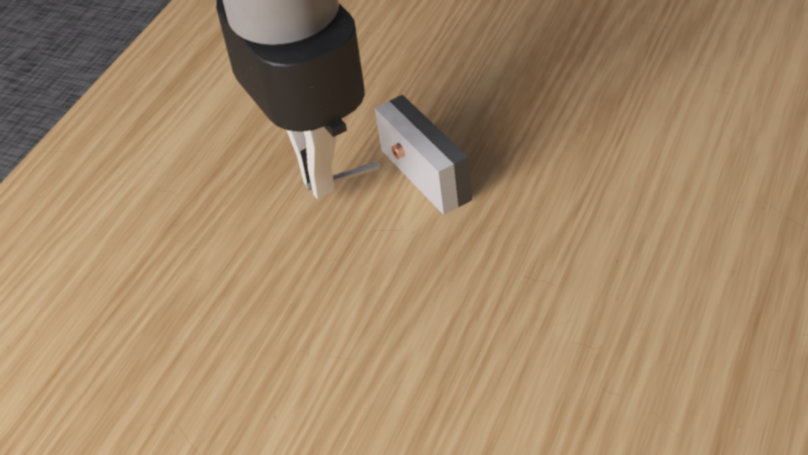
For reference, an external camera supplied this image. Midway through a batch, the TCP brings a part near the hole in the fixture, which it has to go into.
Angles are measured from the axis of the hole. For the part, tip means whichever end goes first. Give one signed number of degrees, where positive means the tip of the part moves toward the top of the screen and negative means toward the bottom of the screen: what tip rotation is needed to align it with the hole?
9

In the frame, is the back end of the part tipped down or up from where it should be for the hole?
up

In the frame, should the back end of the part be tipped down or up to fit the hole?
down

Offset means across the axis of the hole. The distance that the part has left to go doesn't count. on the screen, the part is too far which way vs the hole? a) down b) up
a

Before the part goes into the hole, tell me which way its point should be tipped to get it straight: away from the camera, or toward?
Away
